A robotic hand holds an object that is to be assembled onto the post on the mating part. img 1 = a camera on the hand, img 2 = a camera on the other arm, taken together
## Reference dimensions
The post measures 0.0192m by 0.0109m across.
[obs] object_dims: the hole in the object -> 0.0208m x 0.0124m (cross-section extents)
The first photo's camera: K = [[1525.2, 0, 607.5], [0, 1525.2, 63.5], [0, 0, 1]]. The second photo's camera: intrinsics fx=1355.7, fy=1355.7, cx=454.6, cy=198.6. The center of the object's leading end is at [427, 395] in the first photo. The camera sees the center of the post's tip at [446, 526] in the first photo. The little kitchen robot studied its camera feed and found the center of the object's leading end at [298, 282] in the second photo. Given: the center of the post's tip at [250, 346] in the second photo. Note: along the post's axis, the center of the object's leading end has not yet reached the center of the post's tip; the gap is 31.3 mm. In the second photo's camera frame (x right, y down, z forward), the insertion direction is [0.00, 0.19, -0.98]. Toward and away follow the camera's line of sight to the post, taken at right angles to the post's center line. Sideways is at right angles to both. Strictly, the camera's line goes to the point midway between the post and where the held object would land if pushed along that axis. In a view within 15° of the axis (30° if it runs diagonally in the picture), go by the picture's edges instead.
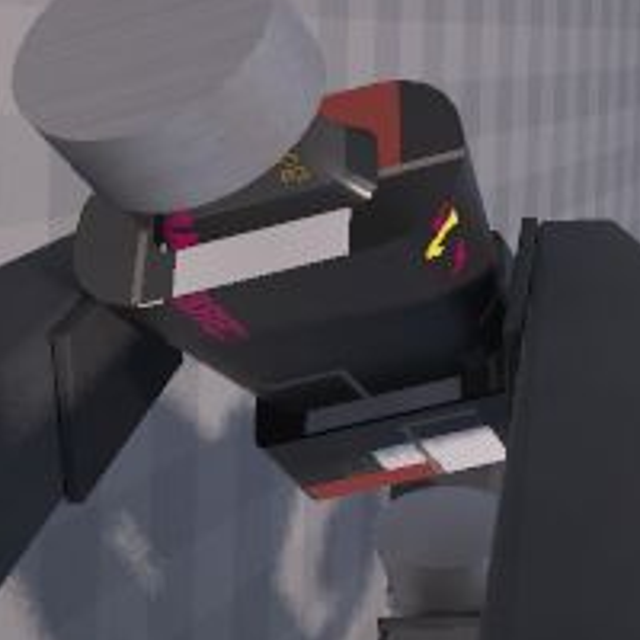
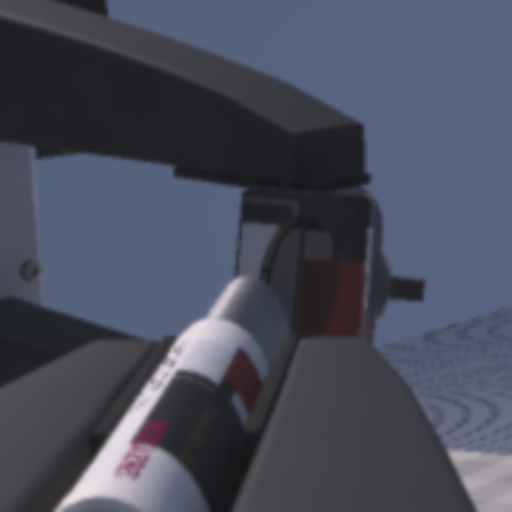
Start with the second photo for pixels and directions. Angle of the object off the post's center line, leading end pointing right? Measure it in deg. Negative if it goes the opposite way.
-7
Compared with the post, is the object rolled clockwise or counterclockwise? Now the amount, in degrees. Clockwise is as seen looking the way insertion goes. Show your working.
Across its leading end, its midline runs from [290, 375] to [306, 190]
Matched to the post, that would run from [299, 375] to [298, 190]
So it's rolled about 5° counterclockwise
Answer: counterclockwise, 5°
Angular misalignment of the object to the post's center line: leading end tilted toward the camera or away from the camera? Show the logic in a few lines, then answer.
Leading end at [298, 282]
50 mm back along its center line: [331, 283]
If it were straight, that would be at [329, 217]
The difference has a component of 56.7 px away from the camera
At about 5.07 px/mm, that's 56.7 / 5.07 = 11.2 mm
Its rear end leans asin(11.2 / 50) = 13° that way, so its leading end points toward the camera
Answer: toward
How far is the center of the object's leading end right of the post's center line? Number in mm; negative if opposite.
2.2
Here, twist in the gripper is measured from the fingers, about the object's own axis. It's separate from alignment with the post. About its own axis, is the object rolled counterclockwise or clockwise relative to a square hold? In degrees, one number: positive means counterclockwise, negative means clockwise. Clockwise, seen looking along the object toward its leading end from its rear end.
5
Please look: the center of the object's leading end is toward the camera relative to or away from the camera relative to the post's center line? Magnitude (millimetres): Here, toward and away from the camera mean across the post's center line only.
toward, 1.8 mm
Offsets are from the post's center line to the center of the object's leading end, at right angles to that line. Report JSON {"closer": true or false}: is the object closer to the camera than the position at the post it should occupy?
{"closer": true}
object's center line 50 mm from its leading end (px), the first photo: [232, 147]
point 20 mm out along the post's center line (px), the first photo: [430, 460]
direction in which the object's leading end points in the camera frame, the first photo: [0.26, 0.61, 0.75]
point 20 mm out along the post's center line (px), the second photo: [271, 306]
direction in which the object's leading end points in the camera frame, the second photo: [-0.01, -0.06, -1.00]
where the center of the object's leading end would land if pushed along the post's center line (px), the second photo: [271, 341]
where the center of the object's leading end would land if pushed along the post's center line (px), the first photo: [452, 505]
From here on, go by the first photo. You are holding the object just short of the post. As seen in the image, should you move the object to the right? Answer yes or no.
No
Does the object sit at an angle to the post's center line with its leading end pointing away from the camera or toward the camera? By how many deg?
toward, 4°
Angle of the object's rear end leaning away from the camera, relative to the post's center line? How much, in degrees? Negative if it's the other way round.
4
